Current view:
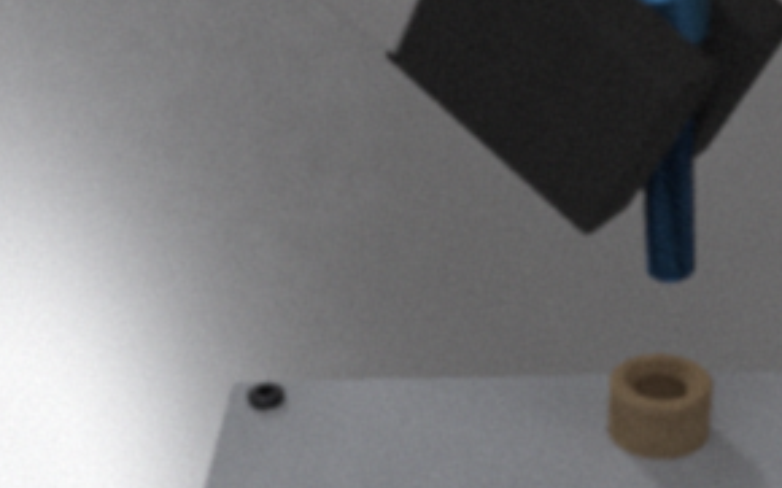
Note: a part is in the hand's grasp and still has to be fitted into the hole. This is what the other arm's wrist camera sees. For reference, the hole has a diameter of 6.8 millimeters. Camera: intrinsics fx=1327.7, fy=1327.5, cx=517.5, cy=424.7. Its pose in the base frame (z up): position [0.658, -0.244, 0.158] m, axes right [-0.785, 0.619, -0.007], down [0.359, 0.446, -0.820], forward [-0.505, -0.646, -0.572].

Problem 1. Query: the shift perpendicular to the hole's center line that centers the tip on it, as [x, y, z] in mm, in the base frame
[0.2, -0.2, 0.0]

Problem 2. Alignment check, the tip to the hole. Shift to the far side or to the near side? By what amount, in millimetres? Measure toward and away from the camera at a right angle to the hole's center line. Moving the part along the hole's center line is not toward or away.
0.0 mm

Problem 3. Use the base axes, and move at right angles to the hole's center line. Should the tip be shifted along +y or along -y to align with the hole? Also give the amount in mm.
-y, 0.2 mm

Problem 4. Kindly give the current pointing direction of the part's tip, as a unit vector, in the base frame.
[-0.16, -0.05, -0.99]

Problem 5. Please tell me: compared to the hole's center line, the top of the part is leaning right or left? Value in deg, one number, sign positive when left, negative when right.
+4

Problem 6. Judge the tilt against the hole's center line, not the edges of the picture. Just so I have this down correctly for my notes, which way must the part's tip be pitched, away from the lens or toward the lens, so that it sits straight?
Toward

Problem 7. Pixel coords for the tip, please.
[671, 269]

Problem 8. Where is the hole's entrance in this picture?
[661, 379]

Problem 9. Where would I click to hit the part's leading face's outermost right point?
[695, 269]

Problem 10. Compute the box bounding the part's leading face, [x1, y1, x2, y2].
[646, 255, 695, 284]

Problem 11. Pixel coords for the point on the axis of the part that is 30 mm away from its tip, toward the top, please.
[664, 33]

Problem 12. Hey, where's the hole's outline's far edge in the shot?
[662, 364]

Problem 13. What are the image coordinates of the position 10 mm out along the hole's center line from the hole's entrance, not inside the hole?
[666, 309]

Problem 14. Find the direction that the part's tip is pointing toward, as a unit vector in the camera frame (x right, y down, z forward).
[0.10, 0.73, 0.67]

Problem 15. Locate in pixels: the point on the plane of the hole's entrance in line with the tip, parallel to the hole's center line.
[663, 379]

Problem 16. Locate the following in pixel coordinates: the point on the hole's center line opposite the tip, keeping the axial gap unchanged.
[668, 269]

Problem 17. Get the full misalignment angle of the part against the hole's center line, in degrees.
9 degrees
